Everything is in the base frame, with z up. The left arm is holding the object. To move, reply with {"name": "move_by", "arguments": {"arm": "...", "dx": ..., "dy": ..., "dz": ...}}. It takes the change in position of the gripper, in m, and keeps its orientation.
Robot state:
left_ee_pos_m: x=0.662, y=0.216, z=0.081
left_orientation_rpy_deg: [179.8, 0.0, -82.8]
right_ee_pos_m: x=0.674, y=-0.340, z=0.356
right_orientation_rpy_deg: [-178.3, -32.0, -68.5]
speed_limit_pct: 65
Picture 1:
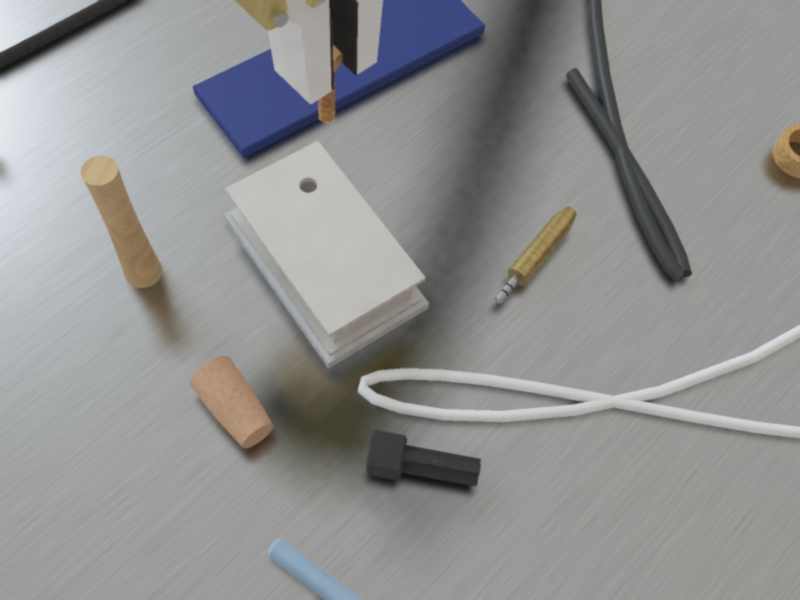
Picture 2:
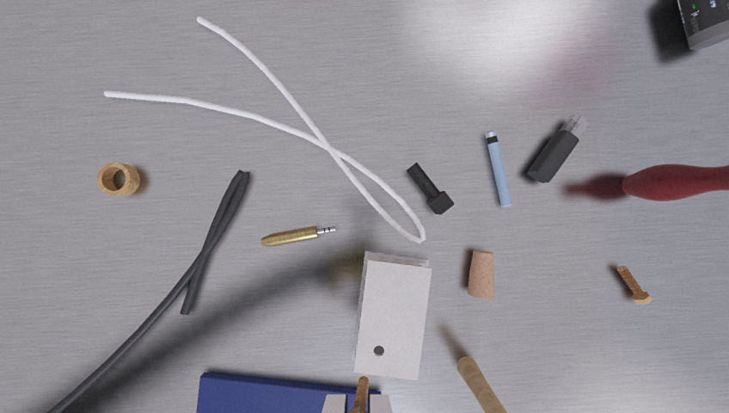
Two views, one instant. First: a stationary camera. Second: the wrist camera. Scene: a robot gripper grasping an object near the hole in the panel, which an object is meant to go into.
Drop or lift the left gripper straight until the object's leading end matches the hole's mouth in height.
{"name": "move_by", "arguments": {"arm": "left", "dx": 0.000, "dy": 0.000, "dz": -0.034}}

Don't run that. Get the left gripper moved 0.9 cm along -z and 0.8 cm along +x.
{"name": "move_by", "arguments": {"arm": "left", "dx": 0.008, "dy": 0.000, "dz": -0.009}}

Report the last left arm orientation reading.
[179.8, 0.0, -82.8]
